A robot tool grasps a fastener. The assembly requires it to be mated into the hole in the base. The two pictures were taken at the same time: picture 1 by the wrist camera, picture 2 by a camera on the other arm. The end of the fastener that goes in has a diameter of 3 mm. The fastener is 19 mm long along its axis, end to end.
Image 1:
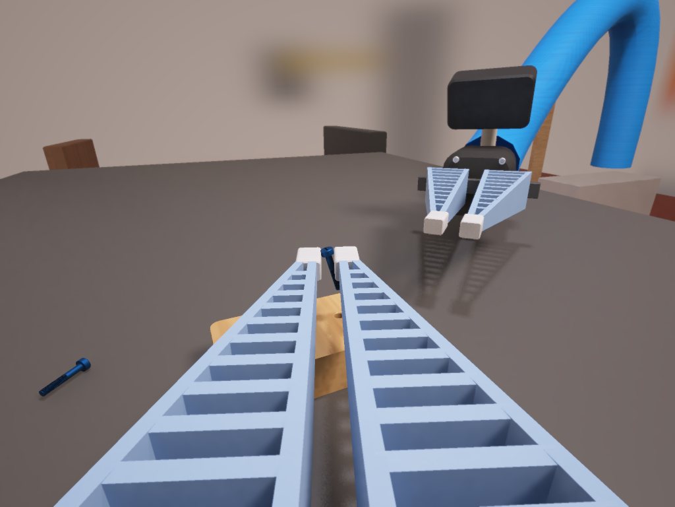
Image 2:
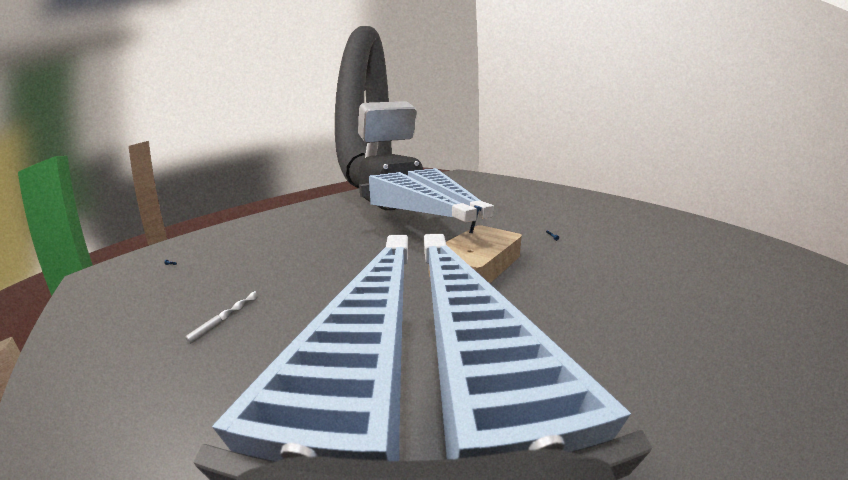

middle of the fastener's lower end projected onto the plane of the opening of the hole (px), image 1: (339, 315)
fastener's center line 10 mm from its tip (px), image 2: (474, 219)
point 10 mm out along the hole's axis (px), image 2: (470, 237)
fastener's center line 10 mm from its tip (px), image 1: (332, 268)
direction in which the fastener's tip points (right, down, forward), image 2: [-0.23, 0.94, 0.25]
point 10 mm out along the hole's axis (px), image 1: (338, 295)
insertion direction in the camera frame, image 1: [0.01, 0.93, 0.37]
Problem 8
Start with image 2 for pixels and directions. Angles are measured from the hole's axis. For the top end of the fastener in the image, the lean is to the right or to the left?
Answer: right
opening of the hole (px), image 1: (339, 315)
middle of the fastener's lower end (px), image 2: (470, 232)
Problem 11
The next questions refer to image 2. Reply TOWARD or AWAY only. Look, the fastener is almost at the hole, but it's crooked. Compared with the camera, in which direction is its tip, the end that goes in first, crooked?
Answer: TOWARD
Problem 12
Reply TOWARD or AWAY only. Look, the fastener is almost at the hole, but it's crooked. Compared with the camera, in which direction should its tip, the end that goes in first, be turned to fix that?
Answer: AWAY
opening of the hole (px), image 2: (470, 251)
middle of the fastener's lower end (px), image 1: (339, 288)
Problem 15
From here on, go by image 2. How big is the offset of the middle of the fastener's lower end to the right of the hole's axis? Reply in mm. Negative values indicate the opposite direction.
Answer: -0.2
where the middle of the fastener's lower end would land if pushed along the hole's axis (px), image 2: (470, 251)
